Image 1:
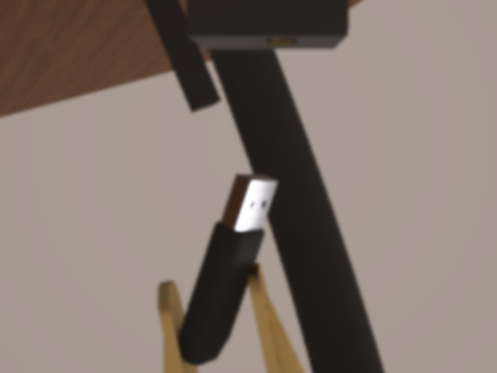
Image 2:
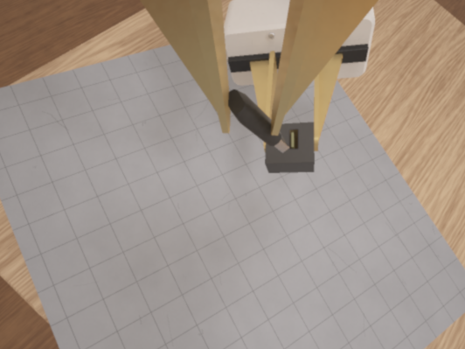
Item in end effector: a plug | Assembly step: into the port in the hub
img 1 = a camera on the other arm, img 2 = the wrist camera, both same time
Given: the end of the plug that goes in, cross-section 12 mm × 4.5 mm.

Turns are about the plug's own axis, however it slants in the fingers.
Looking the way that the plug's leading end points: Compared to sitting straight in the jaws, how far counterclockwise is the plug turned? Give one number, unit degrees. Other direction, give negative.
+31
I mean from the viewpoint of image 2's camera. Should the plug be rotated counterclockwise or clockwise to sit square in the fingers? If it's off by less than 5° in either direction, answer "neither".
clockwise
